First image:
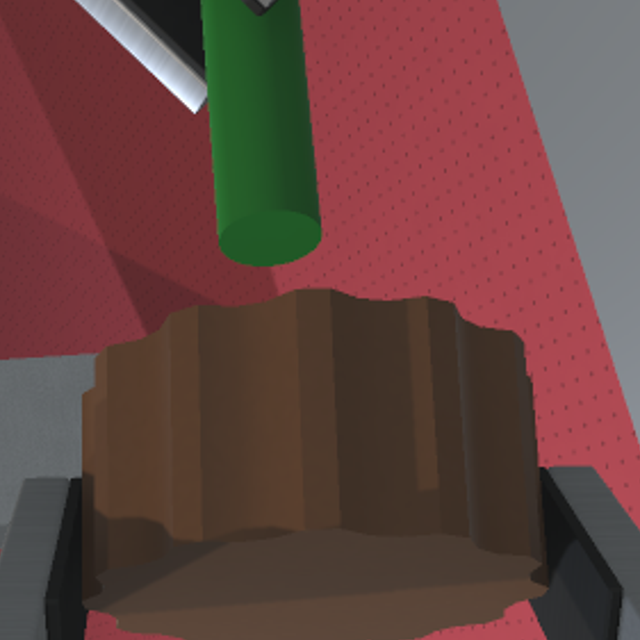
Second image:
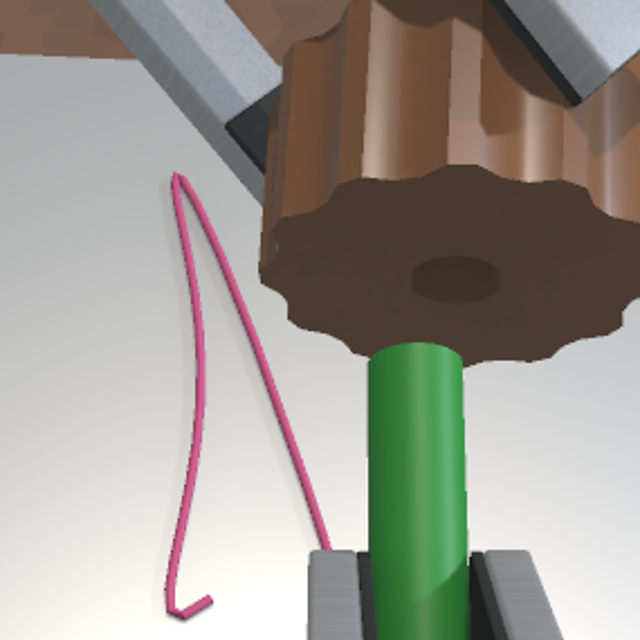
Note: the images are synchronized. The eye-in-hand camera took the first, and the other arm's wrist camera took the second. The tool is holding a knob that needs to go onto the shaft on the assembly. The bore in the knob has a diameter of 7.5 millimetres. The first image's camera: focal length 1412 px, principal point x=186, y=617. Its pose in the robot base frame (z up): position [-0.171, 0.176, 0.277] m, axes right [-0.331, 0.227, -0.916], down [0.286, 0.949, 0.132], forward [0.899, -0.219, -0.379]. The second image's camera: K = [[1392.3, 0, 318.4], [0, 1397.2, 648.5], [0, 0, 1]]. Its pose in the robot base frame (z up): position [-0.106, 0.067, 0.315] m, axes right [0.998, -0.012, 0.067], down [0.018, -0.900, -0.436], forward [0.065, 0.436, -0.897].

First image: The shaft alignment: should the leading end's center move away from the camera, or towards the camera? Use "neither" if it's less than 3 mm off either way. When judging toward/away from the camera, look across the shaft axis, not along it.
towards
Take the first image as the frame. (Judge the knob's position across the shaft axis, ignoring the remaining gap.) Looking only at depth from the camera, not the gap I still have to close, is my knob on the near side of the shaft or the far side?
It's on the far side.
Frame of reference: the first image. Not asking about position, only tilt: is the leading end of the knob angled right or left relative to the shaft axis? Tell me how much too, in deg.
right, 3°
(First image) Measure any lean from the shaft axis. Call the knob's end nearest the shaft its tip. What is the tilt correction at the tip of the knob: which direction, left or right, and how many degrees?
Left, 3°
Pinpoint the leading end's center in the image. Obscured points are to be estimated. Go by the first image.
x=304, y=391
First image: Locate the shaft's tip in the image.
x=270, y=239
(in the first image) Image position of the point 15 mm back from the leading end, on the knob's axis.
x=312, y=597
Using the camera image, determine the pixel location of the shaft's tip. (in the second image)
x=414, y=365
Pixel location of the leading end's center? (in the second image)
x=455, y=280
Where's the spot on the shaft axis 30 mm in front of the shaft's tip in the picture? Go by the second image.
x=407, y=26
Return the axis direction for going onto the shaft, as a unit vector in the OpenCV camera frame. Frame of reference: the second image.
[0.00, 0.96, -0.27]
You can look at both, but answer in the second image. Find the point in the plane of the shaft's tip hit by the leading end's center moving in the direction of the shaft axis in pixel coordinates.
x=459, y=388
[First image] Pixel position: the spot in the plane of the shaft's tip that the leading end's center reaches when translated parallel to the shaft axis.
x=294, y=274
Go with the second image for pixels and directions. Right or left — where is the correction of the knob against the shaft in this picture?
Left
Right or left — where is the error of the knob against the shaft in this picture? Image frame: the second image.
Right
